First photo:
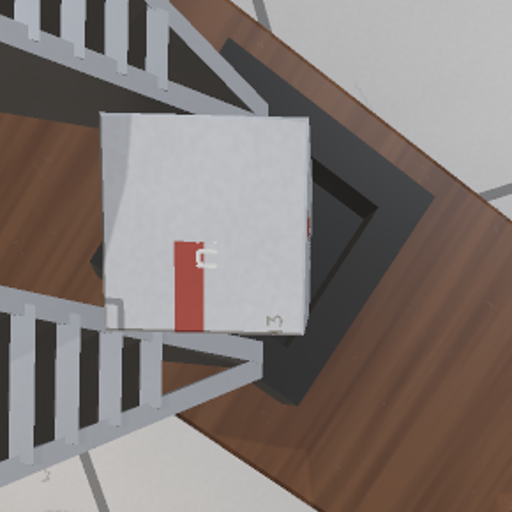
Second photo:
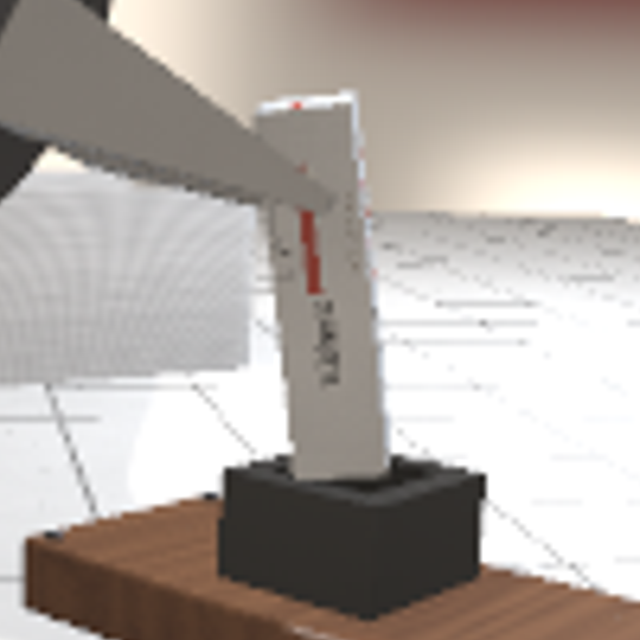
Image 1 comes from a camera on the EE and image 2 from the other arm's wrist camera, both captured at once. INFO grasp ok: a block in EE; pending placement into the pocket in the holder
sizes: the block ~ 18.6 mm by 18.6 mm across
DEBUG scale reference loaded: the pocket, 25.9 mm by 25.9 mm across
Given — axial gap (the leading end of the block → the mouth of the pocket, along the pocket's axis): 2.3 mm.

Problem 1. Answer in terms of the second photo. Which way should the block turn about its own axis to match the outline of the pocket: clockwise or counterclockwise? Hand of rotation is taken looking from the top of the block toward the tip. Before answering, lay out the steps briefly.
Across its tip, its midline runs from [298, 467] to [389, 460]
Matched to the pocket, that would run from [307, 458] to [381, 469]
So it's rolled about 33° counterclockwise
So: clockwise
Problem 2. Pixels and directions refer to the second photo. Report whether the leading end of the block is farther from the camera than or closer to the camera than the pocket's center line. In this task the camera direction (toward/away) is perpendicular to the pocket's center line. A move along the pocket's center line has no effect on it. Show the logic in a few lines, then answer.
Tip at [343, 463], pocket at [356, 471]
Gap along the axis ≈ 2.3 mm
Pushed straight in, it lands at [343, 474]
Its miss has a component of 3.9 px closer to the camera
Scale that way ≈ 1.18 px/mm
Offset = 3.9 / 1.18 = 3.3 mm
So: closer
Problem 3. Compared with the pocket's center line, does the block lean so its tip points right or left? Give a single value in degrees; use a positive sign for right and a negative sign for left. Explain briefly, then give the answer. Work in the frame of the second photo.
Tip at [343, 463]
50 mm back along its center line: [318, 219]
If it were straight, that would be at [356, 215]
The difference has a component of 37.3 px left
At about 5.1 px/mm, that's 37.3 / 5.1 = 7.3 mm
Its top leans asin(7.3 / 50) = 8° that way, so its tip points right
So: +8
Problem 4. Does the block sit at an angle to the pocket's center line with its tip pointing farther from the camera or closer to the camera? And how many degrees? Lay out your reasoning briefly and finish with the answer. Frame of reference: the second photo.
If it were straight, the block would be seen about 76° from end-on
It's seen about 72° from end-on
Its top leans 76 - 72 = 4° closer to the camera, so its tip points farther from the camera
So: farther, 4 deg
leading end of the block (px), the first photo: [250, 249]
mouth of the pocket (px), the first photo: [264, 228]
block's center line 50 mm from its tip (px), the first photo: [224, 236]
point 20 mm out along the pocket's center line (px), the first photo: [278, 208]
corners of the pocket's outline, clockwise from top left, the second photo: [266, 470], [343, 450], [443, 472], [370, 494]
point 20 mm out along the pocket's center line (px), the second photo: [361, 374]
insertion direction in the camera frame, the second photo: [-0.02, 1.00, 0.10]
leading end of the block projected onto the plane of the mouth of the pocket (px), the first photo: [249, 251]
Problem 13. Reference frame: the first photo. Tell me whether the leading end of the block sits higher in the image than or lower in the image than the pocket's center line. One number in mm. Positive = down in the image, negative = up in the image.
+3.4
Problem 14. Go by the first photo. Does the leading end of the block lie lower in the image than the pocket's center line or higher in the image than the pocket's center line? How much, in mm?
lower, 3.4 mm
